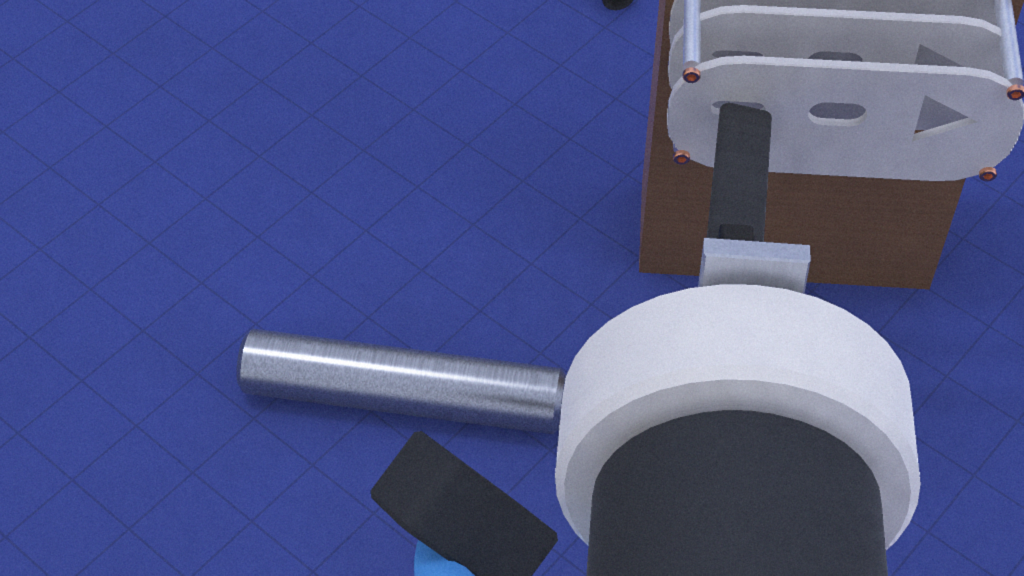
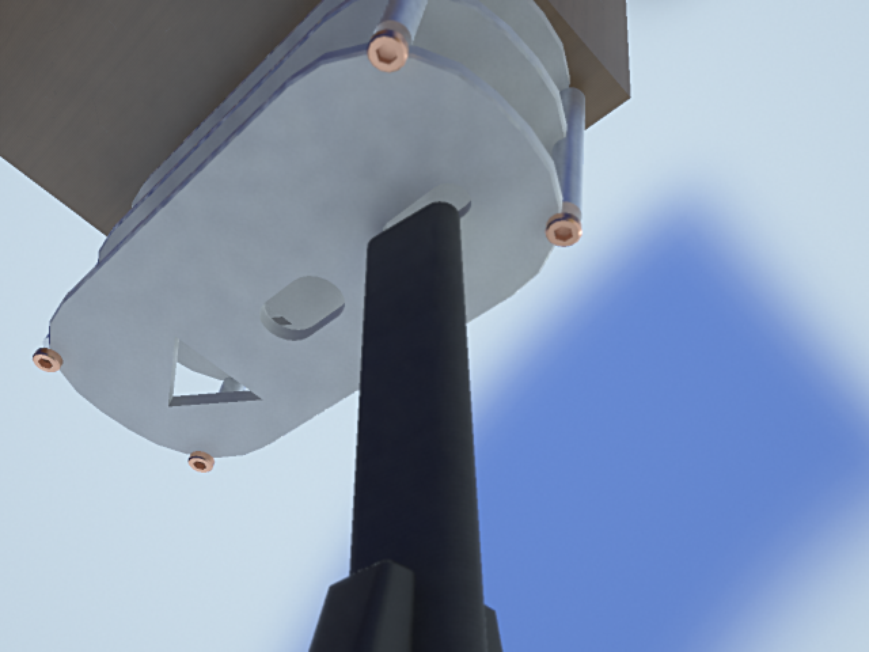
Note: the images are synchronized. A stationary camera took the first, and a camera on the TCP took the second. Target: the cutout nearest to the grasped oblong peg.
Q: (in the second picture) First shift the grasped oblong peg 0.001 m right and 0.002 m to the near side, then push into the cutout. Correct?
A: Not yet. Tilt the grasped oblong peg's tail end 10° left, pivoting on its tip. Turn it 8° counterclockwise, as seen from its tail end. Then make that move, and push it straight in.
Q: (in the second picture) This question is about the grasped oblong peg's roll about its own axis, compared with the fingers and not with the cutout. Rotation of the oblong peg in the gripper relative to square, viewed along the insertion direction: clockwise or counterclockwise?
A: Clockwise
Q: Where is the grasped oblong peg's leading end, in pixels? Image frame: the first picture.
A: [745, 114]
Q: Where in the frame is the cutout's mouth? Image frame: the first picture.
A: [738, 109]
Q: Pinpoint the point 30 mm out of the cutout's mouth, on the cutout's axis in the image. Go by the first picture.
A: [738, 187]
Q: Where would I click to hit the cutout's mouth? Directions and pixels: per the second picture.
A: [425, 219]
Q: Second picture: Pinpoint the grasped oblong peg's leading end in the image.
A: [412, 233]
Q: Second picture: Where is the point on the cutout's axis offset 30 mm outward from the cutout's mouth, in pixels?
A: [388, 364]
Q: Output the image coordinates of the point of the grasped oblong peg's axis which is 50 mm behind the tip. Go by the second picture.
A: [413, 540]
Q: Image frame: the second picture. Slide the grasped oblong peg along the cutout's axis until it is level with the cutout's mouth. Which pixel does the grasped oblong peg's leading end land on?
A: [414, 226]
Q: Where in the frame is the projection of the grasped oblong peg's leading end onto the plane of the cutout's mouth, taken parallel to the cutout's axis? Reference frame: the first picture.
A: [745, 109]
